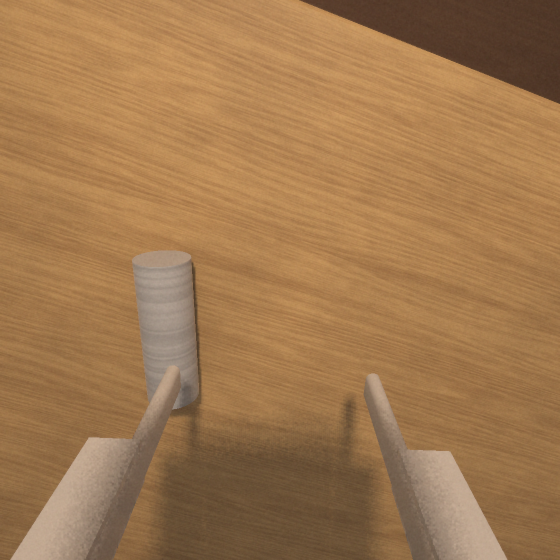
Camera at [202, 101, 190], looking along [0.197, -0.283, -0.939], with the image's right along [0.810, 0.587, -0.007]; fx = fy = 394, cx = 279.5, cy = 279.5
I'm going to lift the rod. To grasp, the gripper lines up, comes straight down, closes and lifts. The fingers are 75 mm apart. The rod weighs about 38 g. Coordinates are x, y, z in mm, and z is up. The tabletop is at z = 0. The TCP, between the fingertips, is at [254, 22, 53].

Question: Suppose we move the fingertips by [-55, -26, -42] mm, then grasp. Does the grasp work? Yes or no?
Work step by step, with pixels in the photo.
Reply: Open fingertips: [81, 309] and [230, 316]
Their height above the table: 10 mm
Way in: clear.
The fingers overlap it by 16 mm from their tips.
Width at the pads: 26 mm
Once gripped, the pads press on it head-on.
Weight: about 38 g
Center of mass: [168, 330], 8 mm horizontally from the middle of where it's gripped
The pads can hold that.
Answer: Yes

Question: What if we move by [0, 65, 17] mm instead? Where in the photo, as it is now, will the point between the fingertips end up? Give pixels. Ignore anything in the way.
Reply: [389, 272]

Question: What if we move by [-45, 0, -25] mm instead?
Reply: [193, 297]
